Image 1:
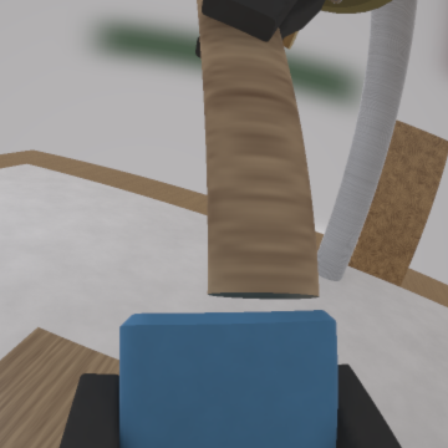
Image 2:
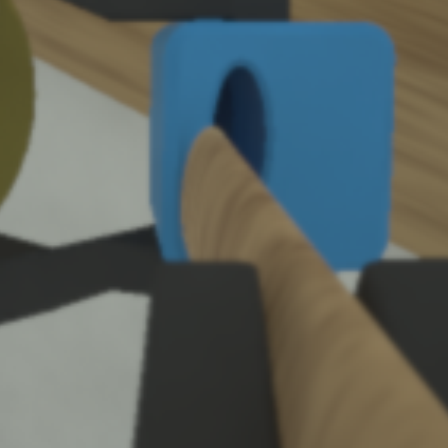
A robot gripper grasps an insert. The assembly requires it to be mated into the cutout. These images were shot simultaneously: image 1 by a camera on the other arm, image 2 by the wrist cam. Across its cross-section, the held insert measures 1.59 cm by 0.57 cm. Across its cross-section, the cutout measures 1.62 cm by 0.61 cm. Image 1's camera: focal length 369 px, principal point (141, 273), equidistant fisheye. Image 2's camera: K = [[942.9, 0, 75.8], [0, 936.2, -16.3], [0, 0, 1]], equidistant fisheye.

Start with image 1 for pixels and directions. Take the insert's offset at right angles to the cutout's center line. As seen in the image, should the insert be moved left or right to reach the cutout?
Left
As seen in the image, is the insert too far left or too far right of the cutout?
Too far right
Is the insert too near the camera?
Yes
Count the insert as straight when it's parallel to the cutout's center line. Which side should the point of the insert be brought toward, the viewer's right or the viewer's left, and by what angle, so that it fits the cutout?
The viewer's right, 2°
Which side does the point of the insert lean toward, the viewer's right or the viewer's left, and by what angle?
The viewer's left, 2°
